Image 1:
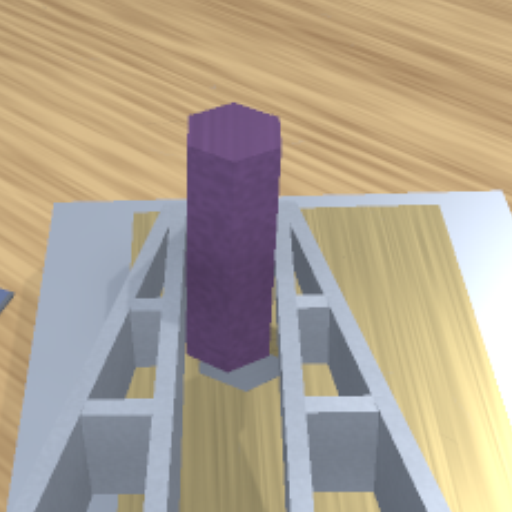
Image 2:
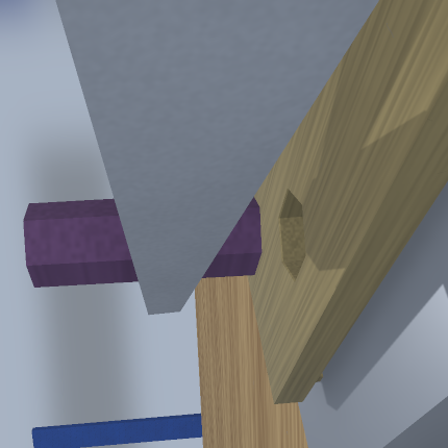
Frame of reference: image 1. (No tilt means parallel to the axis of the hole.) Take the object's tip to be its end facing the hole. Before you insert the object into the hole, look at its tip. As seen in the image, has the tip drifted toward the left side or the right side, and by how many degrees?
The left side, 2 degrees

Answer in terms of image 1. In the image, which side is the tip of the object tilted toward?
Left

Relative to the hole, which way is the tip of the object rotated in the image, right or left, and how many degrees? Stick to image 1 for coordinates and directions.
Left, 2 degrees

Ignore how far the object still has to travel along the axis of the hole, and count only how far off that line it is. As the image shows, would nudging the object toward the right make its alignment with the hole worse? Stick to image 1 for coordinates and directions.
No

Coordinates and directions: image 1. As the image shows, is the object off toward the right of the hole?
No

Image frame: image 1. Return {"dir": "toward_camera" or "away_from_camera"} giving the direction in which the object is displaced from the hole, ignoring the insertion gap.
{"dir": "toward_camera"}

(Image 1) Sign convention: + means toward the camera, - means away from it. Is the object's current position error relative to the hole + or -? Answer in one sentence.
The error is +.

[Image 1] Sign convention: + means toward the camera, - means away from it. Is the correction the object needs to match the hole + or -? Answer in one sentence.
The correction is -.

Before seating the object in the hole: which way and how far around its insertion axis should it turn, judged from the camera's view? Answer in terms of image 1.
counterclockwise 2°
